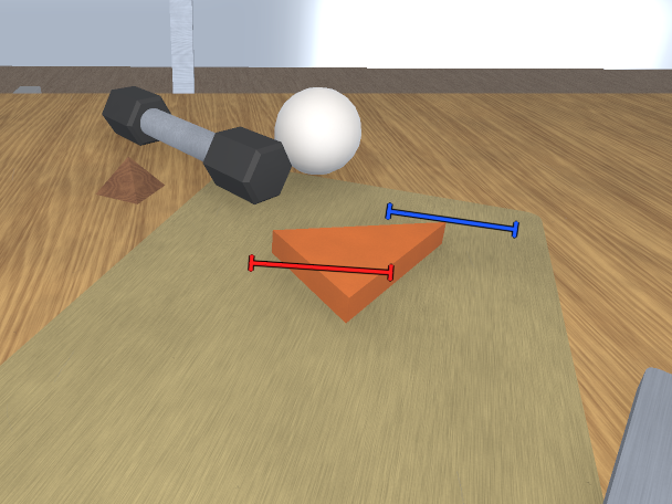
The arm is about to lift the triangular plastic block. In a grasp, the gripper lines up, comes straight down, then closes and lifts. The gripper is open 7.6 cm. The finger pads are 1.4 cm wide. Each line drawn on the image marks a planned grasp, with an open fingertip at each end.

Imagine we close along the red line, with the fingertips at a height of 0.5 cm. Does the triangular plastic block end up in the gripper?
No.
